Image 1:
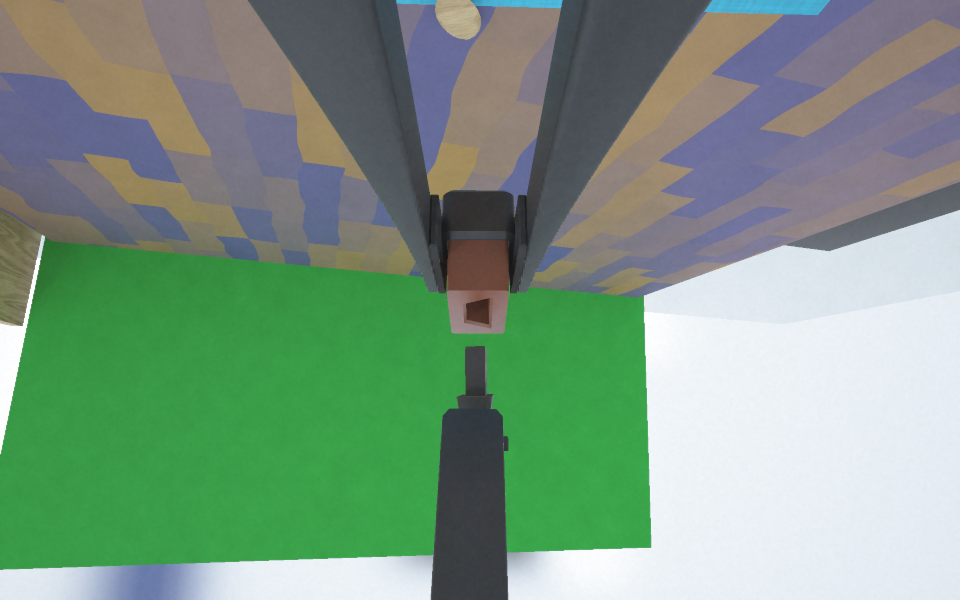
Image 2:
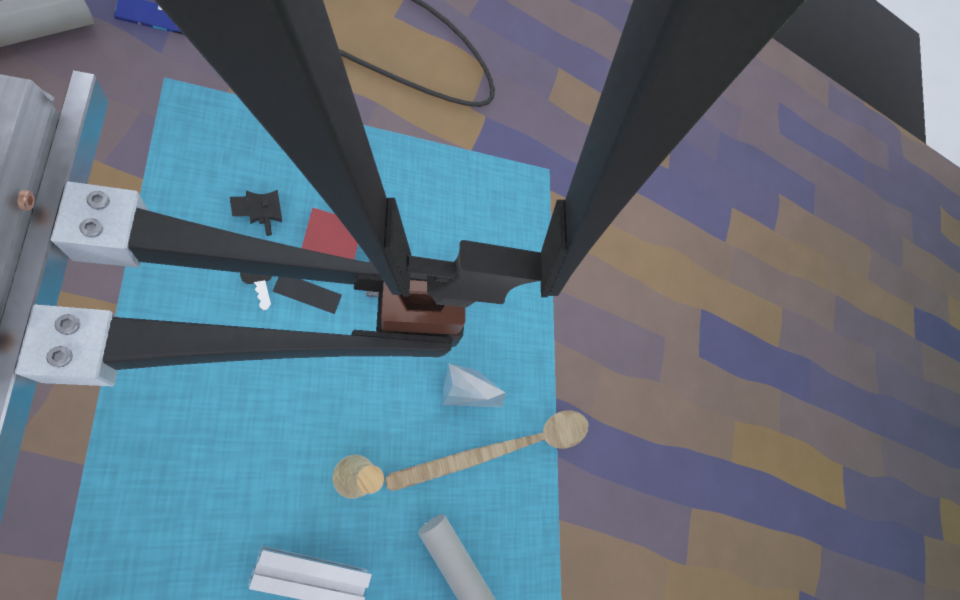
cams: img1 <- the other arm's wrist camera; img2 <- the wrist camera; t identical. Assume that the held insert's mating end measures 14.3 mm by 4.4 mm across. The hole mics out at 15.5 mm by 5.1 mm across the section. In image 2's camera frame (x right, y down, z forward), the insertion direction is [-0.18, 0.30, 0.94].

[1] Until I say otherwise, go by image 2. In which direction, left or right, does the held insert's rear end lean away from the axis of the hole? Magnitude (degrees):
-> 15° right

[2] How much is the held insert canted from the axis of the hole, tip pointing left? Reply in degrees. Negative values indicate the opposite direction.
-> 15

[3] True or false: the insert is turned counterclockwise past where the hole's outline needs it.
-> True

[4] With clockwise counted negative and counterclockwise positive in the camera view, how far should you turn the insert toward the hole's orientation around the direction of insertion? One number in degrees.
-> -3°

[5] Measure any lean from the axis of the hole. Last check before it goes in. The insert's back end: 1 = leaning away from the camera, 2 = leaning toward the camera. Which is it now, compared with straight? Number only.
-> 1

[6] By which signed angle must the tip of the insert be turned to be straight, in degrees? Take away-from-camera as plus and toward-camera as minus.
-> +5°

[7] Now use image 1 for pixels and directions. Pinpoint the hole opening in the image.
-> [477, 313]

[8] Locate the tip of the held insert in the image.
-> [476, 347]

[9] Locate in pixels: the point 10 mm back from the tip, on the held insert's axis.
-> [476, 392]

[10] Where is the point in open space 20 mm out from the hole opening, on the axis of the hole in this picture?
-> [477, 404]

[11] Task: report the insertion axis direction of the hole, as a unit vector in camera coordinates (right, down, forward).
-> [0.00, -0.91, 0.42]

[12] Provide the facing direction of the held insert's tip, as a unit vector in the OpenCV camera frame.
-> [-0.01, -0.99, 0.15]

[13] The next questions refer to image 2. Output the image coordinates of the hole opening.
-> [424, 301]

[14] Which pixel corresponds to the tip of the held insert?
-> [451, 298]

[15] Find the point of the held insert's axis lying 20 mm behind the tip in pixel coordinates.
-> [483, 275]

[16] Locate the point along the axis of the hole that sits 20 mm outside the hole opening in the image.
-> [431, 278]

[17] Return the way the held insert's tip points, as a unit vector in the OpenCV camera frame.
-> [-0.44, 0.28, 0.85]

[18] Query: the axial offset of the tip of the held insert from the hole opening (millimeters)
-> 5

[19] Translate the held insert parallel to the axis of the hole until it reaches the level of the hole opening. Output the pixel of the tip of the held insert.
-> [448, 304]

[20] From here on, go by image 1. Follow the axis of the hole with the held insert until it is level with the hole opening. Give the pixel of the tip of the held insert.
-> [476, 325]

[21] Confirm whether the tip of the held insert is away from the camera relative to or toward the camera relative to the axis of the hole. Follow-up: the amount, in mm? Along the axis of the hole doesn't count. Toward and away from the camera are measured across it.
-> 7 mm away

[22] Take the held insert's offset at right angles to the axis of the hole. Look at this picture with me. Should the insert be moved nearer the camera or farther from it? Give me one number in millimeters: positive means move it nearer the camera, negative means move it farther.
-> +7 mm
